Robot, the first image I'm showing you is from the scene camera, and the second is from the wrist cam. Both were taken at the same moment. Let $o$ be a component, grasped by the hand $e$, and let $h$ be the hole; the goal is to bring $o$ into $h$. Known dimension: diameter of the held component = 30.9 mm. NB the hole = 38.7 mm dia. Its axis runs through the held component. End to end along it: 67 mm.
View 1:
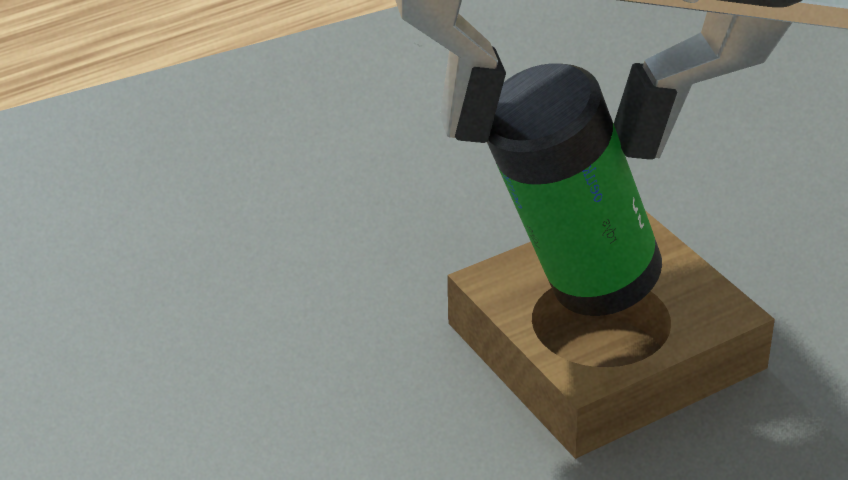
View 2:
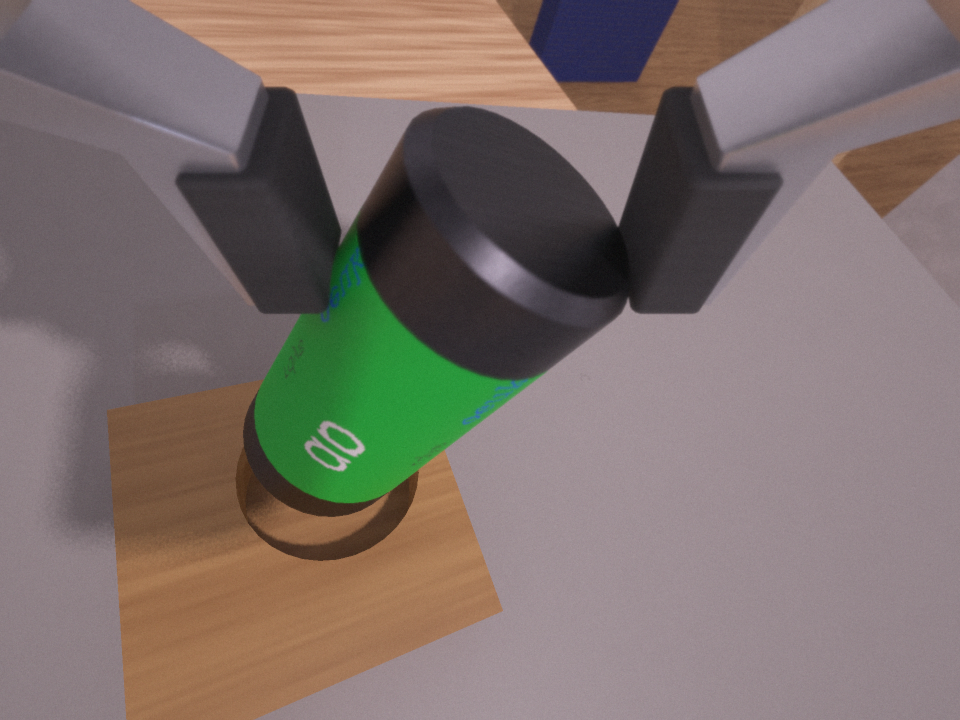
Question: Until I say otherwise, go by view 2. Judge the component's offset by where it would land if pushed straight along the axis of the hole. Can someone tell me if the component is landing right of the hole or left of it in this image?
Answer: It's landing left of it.
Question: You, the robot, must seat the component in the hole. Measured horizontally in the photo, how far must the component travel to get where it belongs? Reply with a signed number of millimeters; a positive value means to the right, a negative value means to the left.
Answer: +1.4 mm
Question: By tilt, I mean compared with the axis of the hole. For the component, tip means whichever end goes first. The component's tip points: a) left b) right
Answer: a
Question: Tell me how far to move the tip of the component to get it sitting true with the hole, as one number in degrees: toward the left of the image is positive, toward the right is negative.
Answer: -20°
